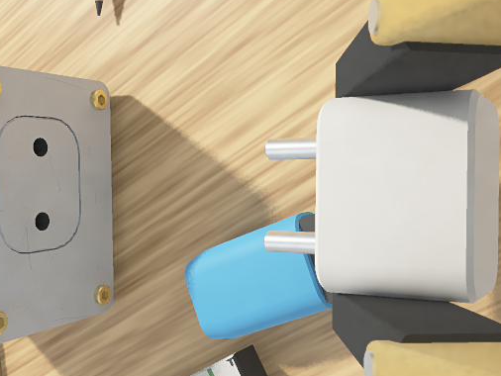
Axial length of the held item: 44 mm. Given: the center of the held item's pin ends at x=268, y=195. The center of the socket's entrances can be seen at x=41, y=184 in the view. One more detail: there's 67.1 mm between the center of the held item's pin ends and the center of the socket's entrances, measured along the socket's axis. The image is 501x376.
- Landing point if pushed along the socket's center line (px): x=32, y=189

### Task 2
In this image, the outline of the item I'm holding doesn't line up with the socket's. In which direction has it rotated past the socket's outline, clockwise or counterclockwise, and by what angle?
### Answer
Clockwise, 3.7°.

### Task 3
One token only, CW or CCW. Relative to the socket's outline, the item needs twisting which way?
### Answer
CCW

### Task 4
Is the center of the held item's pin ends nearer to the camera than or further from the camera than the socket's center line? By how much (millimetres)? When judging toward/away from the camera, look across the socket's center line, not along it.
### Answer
2.9 mm nearer

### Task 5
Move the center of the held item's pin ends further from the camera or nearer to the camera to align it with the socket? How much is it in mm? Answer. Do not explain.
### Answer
2.9 mm further

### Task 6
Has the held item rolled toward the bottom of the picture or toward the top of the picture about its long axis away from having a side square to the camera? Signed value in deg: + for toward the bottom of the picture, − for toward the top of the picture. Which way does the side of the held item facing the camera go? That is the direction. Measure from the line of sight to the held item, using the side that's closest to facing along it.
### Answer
-0.8
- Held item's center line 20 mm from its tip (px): x=358, y=195

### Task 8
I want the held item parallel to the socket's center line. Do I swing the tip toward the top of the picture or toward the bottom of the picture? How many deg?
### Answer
0.8 degrees up
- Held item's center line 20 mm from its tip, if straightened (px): x=359, y=197
